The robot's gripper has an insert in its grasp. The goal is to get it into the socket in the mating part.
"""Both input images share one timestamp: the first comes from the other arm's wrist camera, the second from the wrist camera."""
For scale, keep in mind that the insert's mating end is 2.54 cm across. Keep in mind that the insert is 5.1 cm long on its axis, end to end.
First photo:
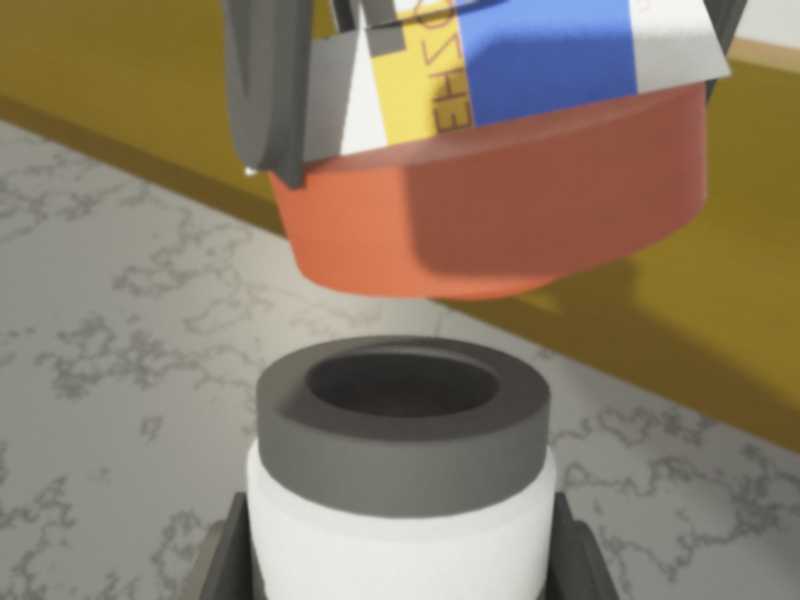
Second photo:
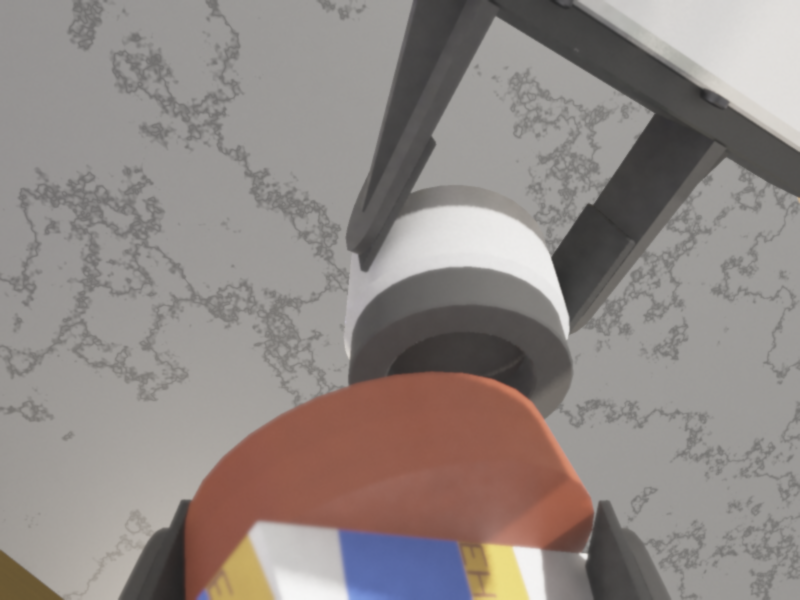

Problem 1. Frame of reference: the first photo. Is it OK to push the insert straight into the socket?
Not yet. Tilt the insert's rear end 12.3° right and 11.0° farther from the camera, pivoting on its tip. Shift the insert 13 mm left and 11 mm closer to the camera. Then slide it straight in.
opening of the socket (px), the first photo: (403, 376)
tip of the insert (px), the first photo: (495, 265)
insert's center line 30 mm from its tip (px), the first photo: (461, 59)
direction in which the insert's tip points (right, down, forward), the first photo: [0.21, 0.90, 0.39]
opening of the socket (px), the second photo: (459, 385)
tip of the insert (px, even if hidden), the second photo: (366, 460)
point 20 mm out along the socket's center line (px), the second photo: (469, 482)
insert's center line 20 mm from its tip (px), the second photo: (400, 573)
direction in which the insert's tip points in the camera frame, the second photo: [-0.28, -0.62, 0.74]
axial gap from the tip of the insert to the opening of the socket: 15 mm
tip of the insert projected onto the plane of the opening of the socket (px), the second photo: (369, 391)
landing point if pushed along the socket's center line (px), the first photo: (489, 356)

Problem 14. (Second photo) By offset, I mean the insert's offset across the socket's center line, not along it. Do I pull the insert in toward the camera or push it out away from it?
Pull it in toward the camera, 1 mm.

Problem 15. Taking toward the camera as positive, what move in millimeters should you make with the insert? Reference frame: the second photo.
1 mm
